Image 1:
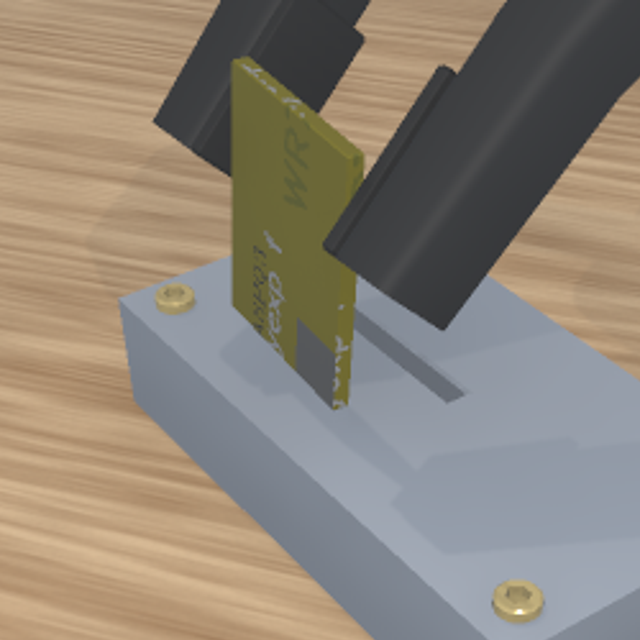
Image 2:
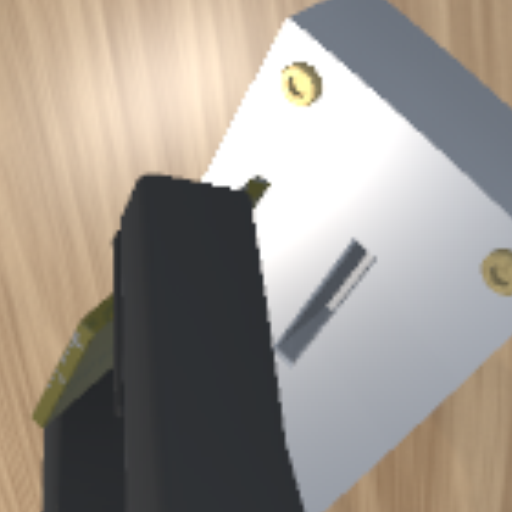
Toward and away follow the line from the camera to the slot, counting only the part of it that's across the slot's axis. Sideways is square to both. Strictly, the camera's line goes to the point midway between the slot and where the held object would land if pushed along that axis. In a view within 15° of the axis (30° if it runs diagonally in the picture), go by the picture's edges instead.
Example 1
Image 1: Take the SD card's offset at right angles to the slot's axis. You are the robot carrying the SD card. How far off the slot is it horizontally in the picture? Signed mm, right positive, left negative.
-13.3 mm
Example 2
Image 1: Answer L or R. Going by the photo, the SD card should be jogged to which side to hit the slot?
R
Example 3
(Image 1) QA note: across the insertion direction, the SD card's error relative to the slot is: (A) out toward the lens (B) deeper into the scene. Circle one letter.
A
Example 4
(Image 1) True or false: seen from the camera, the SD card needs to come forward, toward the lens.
False
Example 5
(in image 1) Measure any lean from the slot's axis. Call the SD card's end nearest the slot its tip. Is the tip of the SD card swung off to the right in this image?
No.
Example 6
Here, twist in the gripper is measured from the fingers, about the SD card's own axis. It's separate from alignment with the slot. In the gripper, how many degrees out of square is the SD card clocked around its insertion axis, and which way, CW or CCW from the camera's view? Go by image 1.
3° CW
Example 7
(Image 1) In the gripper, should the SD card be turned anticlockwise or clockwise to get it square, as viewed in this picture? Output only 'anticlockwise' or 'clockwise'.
anticlockwise
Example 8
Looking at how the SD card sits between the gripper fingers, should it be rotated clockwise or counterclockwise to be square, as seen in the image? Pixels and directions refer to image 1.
Counterclockwise
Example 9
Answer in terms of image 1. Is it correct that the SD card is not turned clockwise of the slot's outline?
No
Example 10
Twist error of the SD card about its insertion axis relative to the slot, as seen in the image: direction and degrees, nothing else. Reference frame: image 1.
clockwise 3°
